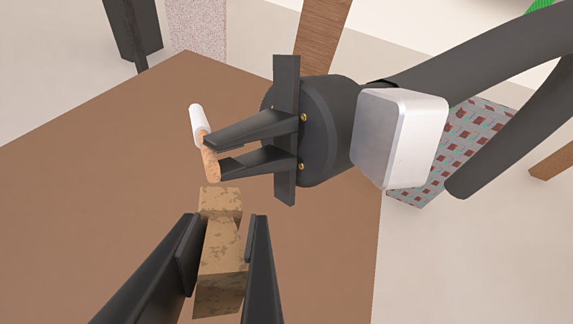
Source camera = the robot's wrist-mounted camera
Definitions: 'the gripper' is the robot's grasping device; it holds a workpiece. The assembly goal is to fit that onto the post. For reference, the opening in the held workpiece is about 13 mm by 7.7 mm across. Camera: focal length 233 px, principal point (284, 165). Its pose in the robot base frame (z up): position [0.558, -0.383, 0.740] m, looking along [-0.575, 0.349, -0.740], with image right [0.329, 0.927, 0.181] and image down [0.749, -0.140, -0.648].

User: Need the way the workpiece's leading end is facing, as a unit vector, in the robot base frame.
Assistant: [-0.97, 0.13, -0.22]

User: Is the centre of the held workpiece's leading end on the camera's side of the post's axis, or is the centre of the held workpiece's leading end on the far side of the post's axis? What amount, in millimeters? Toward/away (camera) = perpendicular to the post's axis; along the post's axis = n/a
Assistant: camera's side, 3 mm

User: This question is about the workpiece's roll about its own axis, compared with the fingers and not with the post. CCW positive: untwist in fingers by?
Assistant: +14°

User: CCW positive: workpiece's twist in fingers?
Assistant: -14°

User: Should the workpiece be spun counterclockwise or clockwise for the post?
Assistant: Counterclockwise

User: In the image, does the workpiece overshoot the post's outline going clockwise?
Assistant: Yes.

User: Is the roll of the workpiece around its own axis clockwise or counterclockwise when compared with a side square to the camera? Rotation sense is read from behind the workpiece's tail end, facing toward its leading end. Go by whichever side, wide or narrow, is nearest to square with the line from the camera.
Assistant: clockwise

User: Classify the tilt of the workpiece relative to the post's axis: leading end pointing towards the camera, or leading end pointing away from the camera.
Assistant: towards

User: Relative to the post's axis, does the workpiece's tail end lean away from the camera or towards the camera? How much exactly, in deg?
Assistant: away, 11°

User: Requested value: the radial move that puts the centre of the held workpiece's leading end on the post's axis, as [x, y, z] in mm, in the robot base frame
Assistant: [1.0, 2.0, -2.1]

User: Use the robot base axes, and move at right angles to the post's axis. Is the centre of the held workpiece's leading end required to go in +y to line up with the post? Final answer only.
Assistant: yes

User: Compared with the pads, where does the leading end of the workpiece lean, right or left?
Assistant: left

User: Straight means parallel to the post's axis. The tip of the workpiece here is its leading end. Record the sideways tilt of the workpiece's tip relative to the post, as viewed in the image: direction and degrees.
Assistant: Right, 9°

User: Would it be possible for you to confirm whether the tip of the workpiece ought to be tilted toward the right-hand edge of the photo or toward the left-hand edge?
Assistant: It ought to be tilted toward the left-hand edge.

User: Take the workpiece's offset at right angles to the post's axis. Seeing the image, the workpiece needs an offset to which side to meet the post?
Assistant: The right

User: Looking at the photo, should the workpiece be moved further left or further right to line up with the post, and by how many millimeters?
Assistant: Further right, 2 mm

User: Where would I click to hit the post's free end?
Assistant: (213, 172)

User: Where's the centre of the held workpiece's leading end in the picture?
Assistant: (217, 205)

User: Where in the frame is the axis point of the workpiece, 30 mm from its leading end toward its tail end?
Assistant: (220, 285)

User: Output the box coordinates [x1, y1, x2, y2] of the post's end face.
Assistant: [205, 161, 220, 183]

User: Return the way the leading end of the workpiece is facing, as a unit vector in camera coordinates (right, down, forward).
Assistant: [-0.24, -0.60, 0.76]

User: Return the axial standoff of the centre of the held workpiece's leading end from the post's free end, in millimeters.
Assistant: 32 mm
